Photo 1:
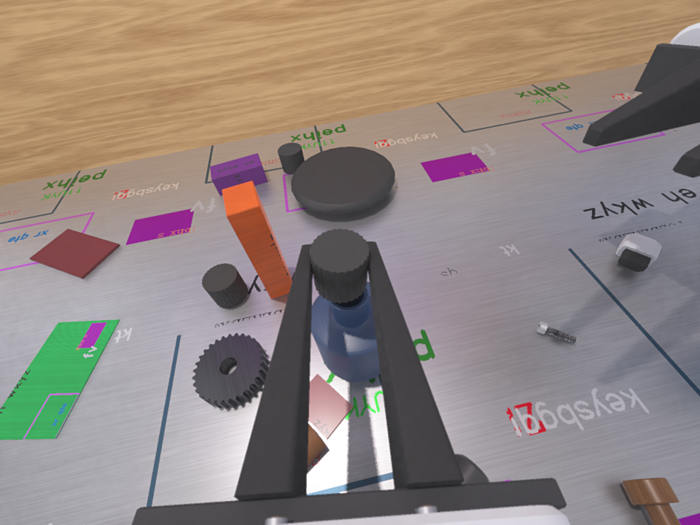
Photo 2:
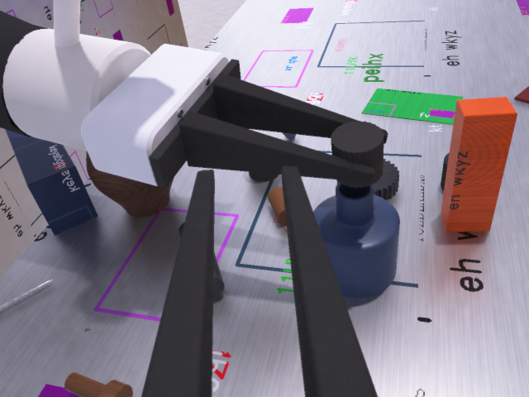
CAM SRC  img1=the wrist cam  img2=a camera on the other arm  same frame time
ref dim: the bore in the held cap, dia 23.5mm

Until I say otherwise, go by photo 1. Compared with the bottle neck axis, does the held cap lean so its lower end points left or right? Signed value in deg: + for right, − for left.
-5.3
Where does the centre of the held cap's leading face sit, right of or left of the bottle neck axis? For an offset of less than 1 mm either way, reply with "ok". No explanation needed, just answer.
Left
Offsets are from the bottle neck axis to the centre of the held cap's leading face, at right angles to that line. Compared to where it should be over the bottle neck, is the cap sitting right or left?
left
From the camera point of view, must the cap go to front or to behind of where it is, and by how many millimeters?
To front, 1.6 mm
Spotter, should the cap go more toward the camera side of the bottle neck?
Yes
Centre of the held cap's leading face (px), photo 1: (340, 280)
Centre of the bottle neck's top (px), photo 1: (348, 293)
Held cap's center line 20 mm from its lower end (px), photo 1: (339, 255)
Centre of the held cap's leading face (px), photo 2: (357, 171)
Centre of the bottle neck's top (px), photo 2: (354, 188)
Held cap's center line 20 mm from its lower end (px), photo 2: (357, 143)
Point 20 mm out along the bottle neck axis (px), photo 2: (354, 159)
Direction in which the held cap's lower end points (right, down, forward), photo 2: [0.16, 0.71, 0.68]
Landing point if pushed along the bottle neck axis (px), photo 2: (358, 186)
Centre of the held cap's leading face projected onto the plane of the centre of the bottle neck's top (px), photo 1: (343, 292)
